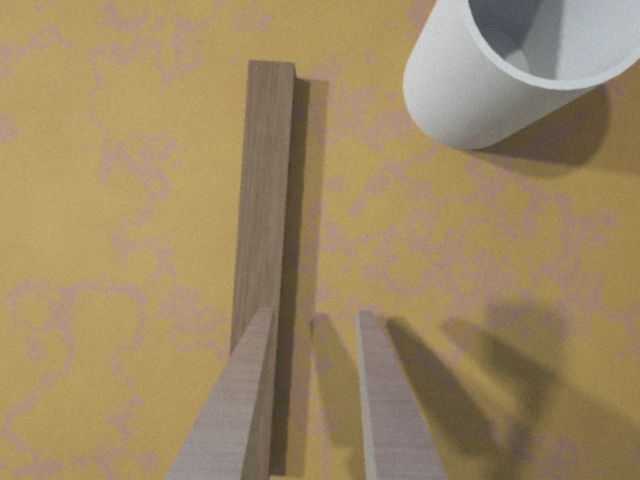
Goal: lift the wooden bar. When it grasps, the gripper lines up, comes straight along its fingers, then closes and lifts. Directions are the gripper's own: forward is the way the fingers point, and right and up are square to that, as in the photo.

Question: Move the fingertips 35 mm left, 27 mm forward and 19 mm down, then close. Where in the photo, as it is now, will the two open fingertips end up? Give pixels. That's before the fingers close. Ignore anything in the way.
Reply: [225, 293] and [293, 296]

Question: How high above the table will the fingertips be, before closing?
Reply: 11 mm

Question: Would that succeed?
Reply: Yes
